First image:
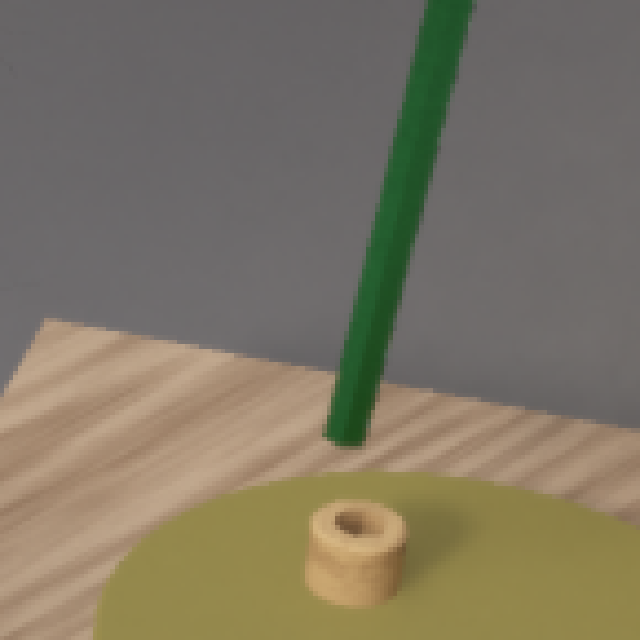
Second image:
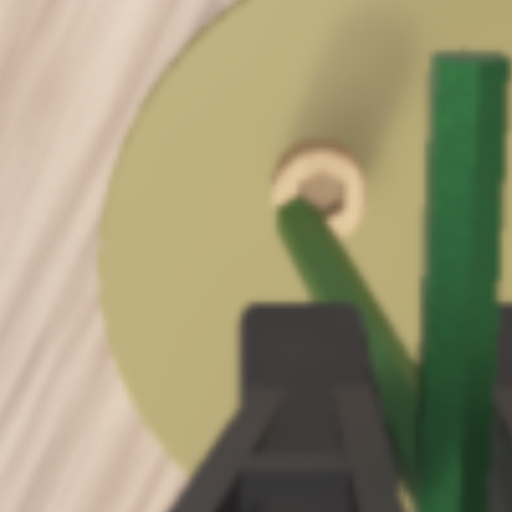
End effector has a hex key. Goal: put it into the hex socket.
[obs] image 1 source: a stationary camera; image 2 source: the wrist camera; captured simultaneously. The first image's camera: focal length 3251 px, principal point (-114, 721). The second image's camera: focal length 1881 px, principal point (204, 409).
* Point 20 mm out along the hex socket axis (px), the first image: (391, 330)
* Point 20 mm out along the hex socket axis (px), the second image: (335, 250)
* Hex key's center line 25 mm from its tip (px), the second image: (337, 289)
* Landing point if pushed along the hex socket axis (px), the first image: (332, 517)
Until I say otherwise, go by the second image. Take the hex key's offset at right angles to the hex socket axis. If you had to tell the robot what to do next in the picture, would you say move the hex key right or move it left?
I'd say move it right.
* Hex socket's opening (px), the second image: (321, 196)
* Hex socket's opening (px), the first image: (360, 523)
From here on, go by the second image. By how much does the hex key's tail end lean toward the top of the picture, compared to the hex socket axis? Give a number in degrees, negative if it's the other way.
0
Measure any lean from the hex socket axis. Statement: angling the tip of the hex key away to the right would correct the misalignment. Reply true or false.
true
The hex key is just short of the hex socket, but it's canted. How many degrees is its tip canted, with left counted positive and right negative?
+4°
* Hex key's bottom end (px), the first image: (344, 438)
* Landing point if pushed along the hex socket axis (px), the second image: (293, 196)
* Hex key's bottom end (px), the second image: (297, 217)
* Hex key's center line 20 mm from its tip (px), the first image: (392, 241)
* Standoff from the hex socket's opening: 8 mm
